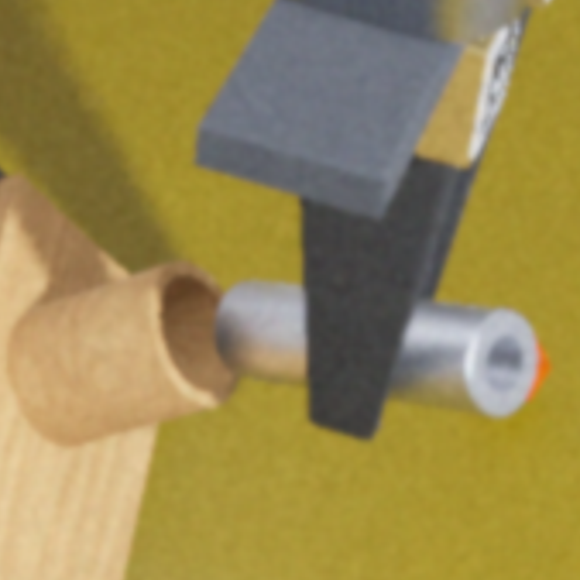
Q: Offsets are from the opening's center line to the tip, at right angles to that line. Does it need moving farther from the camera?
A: No.
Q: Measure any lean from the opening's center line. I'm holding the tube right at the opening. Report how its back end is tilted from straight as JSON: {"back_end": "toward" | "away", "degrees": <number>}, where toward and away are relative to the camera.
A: {"back_end": "toward", "degrees": 14}
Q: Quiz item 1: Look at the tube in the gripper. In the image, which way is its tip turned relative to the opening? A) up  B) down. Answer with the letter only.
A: A
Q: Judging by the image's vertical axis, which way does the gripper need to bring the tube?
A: Up
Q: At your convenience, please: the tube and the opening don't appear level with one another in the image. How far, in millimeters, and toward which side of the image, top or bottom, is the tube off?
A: Toward the bottom, 2 mm
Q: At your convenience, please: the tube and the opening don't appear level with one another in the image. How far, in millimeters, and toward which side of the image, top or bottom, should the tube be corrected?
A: Toward the top, 2 mm
